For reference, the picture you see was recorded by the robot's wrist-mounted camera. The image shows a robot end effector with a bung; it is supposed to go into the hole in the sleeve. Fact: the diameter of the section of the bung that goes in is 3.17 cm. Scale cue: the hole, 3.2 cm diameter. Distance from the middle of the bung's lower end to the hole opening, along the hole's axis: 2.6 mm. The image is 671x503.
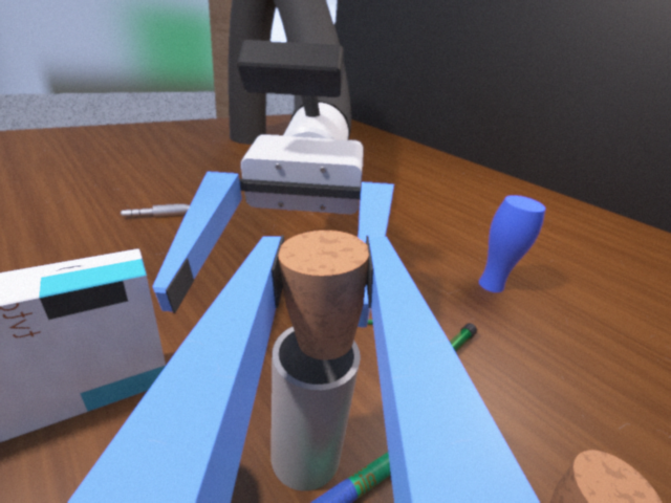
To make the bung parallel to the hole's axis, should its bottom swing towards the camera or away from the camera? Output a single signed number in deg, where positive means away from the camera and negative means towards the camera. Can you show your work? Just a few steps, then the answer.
If it were straight, the bung would be seen about 45° from end-on
It's seen about 47° from end-on
Its rear end leans 47 - 45 = 2° away from the camera, so its bottom points towards the camera
Answer: +2

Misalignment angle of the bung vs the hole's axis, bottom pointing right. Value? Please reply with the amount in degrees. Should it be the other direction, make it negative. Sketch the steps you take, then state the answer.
Bottom at [325, 338]
30 mm back along its center line: [324, 281]
If it were straight, that would be at [332, 283]
The difference has a component of 8.4 px left
At about 2.56 px/mm, that's 8.4 / 2.56 = 3.3 mm
Its rear end leans asin(3.3 / 30) = 6° that way, so its bottom points right
Answer: +6

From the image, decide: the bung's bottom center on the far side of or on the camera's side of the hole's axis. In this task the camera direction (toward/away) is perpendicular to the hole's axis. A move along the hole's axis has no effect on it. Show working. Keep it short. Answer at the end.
Bottom at [325, 338], hole at [316, 352]
Gap along the axis ≈ 2.6 mm
Pushed straight in, it lands at [325, 343]
Its miss has a component of 10.5 px away from the camera
Scale that way ≈ 1.76 px/mm
Offset = 10.5 / 1.76 = 6.0 mm
Answer: Far side

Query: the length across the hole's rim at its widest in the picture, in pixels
76 px

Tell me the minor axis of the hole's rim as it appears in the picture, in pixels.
58 px

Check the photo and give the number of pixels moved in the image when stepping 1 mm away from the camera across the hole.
1.8

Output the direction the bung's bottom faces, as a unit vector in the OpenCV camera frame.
[0.00, 0.87, 0.49]

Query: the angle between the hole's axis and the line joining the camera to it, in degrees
42 deg
